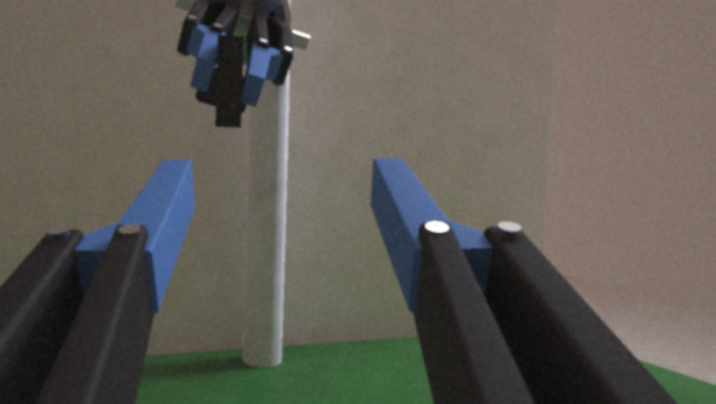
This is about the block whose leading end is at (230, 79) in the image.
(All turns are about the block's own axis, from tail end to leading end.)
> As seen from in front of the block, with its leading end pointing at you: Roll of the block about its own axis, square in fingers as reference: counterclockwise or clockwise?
counterclockwise

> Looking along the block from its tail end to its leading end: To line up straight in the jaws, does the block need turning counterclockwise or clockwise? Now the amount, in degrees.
14 deg counterclockwise
